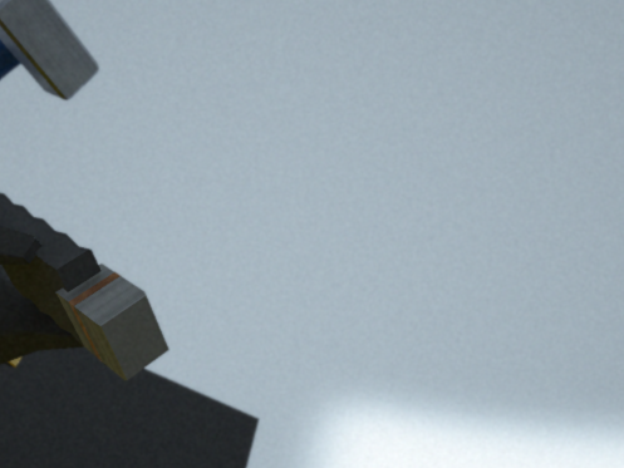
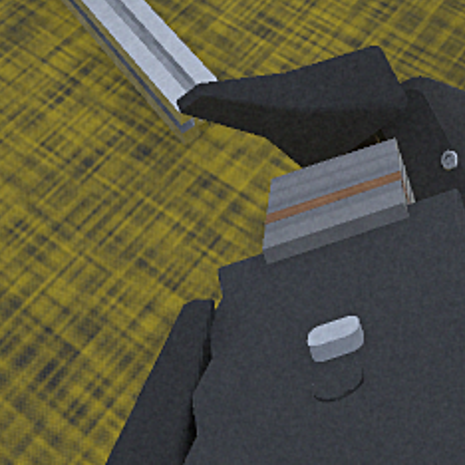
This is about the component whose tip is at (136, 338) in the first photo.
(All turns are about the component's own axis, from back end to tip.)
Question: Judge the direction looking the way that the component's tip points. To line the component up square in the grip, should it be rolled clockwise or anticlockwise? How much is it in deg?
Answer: Clockwise, 16°

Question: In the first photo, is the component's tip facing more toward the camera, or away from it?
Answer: Toward
